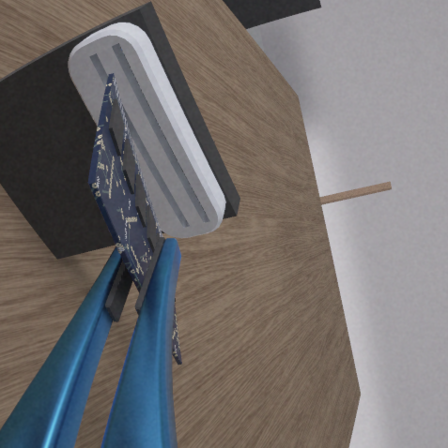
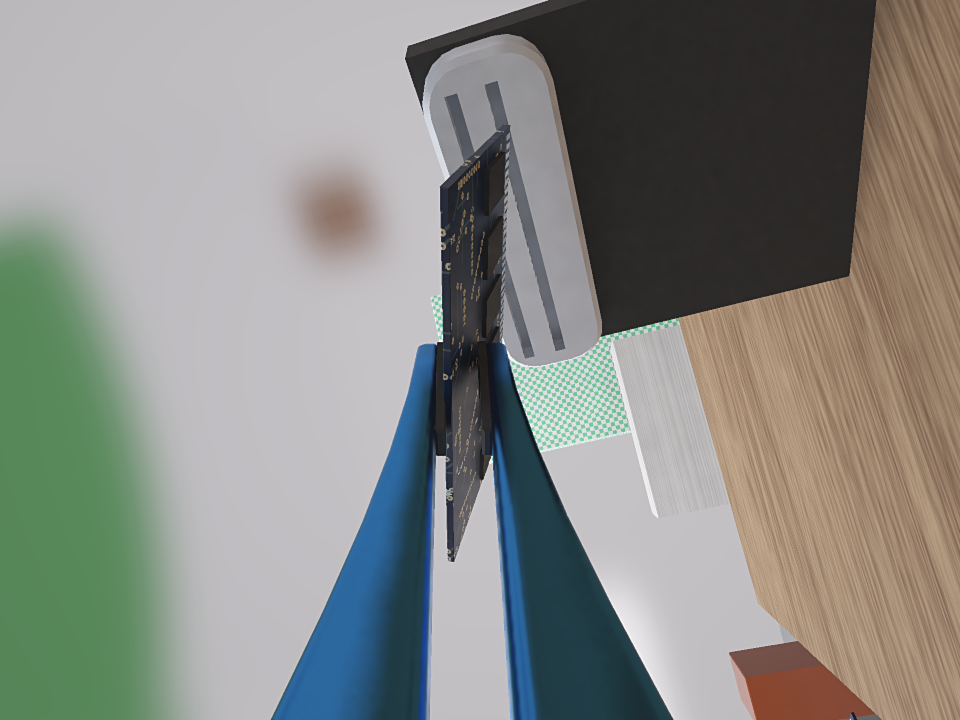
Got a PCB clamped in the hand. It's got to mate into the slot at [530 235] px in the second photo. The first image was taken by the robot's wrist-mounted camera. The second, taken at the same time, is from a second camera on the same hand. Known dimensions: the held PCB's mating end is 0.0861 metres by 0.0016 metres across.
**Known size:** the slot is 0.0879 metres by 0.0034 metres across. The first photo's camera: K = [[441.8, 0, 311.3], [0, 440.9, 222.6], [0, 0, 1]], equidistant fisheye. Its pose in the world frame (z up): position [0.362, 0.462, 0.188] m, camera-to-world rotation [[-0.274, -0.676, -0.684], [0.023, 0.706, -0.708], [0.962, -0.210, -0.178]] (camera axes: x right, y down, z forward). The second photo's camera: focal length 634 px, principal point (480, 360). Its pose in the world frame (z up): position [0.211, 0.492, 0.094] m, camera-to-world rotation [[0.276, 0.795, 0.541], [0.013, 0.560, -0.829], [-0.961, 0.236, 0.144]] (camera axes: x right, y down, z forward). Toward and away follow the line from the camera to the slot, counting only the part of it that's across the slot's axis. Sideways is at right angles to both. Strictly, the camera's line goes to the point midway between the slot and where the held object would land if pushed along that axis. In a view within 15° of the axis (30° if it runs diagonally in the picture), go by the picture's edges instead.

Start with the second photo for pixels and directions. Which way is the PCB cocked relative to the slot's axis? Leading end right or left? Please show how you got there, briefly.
Leading end at (501, 299)
30 mm back along its center line: (472, 357)
If it were straight, that would be at (509, 374)
The difference has a component of 33.1 px left
At about 4.54 px/mm, that's 33.1 / 4.54 = 7.3 mm
Its rear end leans asin(7.3 / 30) = 14° that way, so its leading end points right
So: right
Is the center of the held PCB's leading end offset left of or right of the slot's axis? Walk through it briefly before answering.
Leading end at (501, 299), slot at (530, 235)
Gap along the axis ≈ 28.3 mm
Pushed straight in, it lands at (495, 246)
Its miss has a component of 36.8 px left
Scale that way ≈ 3.44 px/mm
Offset = 36.8 / 3.44 = 10.7 mm
So: left
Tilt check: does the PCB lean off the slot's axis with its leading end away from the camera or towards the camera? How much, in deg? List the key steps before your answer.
Leading end at (501, 299)
30 mm back along its center line: (472, 357)
If it were straight, that would be at (509, 374)
The difference has a component of 17.8 px towards the camera
At about 3.53 px/mm, that's 17.8 / 3.53 = 5.0 mm
Its rear end leans asin(5.0 / 30) = 10° that way, so its leading end points away from the camera
So: 10 degrees away
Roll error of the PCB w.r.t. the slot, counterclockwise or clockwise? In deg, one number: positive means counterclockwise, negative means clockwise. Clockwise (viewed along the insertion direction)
-16
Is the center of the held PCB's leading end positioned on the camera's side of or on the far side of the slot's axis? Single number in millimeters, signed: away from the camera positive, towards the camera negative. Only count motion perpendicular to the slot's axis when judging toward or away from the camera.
1.3
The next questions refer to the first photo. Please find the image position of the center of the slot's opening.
(142, 148)
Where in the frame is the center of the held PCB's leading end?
(142, 181)
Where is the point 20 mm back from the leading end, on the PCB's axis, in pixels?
(142, 222)
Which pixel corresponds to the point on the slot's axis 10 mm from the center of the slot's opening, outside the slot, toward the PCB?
(134, 161)
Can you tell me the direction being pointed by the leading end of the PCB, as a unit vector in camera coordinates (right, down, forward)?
[-0.27, -0.71, 0.65]
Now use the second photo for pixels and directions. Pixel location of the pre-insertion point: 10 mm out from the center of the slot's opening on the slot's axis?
(534, 252)
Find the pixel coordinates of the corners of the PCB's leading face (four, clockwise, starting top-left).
(503, 134), (510, 134), (499, 426), (494, 425)
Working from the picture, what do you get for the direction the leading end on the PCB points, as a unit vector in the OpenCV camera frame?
[0.23, -0.51, 0.83]
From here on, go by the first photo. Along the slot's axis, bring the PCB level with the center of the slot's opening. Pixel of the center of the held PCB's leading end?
(164, 141)
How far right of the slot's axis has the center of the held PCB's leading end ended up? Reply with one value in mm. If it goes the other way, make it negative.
6.4
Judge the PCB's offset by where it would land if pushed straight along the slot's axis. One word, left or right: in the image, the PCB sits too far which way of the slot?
right
